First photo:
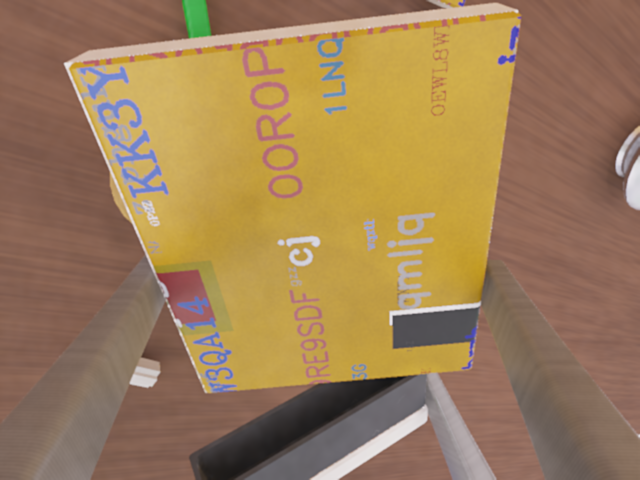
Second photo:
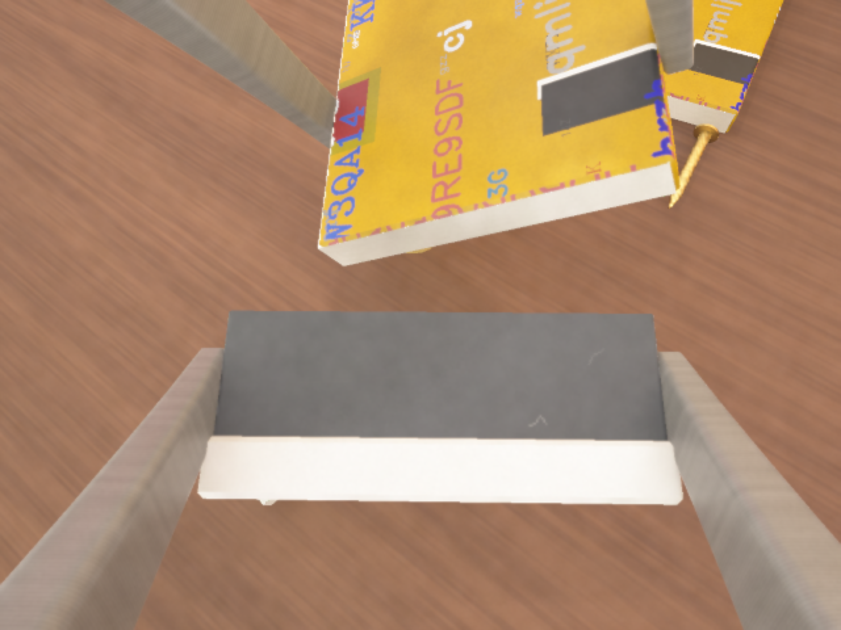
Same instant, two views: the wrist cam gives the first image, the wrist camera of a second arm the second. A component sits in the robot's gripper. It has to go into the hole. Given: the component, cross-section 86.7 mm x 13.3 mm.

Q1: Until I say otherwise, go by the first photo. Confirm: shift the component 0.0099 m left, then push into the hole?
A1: Not yet. Swing the component's back end 4° closer to the camera, pivoting on its leading end. Twist it 27° counterclockwise, as seen from its back end. Then make that move, and slide it straight in.
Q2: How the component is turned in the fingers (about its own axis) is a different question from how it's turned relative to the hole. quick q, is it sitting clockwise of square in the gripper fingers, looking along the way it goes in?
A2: no
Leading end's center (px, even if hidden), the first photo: [336, 366]
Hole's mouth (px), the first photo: [315, 409]
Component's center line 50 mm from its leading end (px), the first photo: [320, 246]
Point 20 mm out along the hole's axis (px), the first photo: [308, 378]
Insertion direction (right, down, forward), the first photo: [0.10, 0.78, 0.62]
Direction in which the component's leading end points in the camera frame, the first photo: [0.10, 0.81, 0.57]
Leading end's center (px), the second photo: [479, 223]
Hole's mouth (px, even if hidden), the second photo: [439, 324]
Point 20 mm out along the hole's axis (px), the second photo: [440, 244]
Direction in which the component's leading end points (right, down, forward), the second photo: [-0.04, 0.93, -0.36]
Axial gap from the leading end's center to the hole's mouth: 0.0238 m
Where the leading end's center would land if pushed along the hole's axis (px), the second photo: [480, 319]
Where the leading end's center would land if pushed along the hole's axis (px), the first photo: [341, 405]
